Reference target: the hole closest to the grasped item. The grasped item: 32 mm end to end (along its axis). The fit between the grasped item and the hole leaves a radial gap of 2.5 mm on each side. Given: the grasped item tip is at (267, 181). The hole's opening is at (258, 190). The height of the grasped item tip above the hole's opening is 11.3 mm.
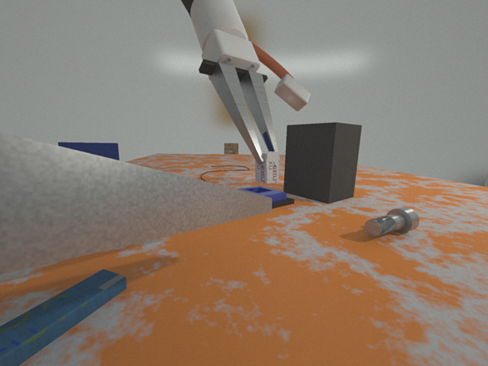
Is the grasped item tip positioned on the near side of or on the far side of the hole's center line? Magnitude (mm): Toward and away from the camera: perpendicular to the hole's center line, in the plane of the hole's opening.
Hard to tell from this view: somewhere between 23.0 mm to the near side and 1.0 mm to the near side. I'd look again from closer, or from another side.
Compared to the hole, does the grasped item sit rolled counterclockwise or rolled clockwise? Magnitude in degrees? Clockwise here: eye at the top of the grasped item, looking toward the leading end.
Can't tell exactly from this view: probably between 9° clockwise and 20° counterclockwise. I'd look again from closer, or from another side.
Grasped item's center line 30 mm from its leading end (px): (266, 153)
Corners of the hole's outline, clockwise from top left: (244, 189), (259, 187), (273, 190), (257, 193)
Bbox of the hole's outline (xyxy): [244, 187, 273, 193]
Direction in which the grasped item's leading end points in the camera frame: [0.03, 0.97, 0.22]
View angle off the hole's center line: 77°
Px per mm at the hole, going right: 0.9
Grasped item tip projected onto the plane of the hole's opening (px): (266, 191)
